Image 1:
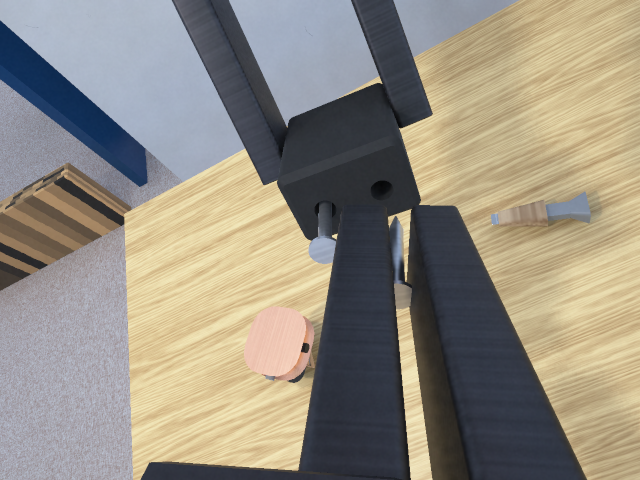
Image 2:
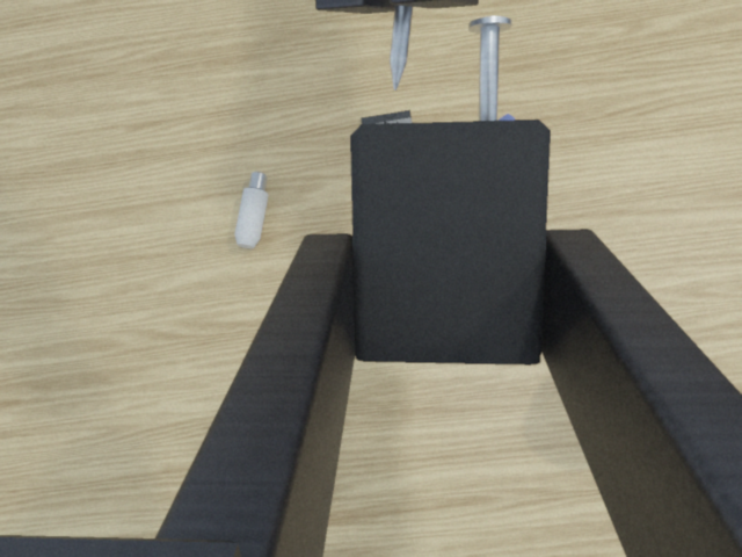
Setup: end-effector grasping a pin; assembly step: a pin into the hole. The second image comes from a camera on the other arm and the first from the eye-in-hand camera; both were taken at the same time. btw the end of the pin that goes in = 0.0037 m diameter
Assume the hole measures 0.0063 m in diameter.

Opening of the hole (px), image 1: (381,190)
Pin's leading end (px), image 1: (395,216)
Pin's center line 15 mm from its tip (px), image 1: (396,254)
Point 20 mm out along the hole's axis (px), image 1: (389,232)
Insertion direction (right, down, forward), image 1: [0.02, -0.59, 0.81]
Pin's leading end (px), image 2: (395,90)
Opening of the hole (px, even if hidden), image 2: (402,128)
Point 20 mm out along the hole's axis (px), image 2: (402,21)
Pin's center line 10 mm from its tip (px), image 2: (400,38)
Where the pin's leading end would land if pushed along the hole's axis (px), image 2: (395,130)
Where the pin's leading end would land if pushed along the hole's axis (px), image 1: (392,200)
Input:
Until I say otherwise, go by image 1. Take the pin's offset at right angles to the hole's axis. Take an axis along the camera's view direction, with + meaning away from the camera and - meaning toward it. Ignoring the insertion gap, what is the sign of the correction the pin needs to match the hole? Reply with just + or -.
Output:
-
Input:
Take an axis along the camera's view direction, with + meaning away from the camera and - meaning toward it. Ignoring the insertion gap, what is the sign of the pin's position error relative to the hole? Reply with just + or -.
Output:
+
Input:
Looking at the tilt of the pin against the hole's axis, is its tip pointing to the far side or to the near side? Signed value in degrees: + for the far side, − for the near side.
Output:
-3
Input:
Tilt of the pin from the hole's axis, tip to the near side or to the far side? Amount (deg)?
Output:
3° to the near side
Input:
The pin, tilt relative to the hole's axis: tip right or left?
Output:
Right
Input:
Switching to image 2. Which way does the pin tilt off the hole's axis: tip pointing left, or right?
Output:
Left
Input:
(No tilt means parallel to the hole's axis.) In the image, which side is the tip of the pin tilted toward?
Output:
Left
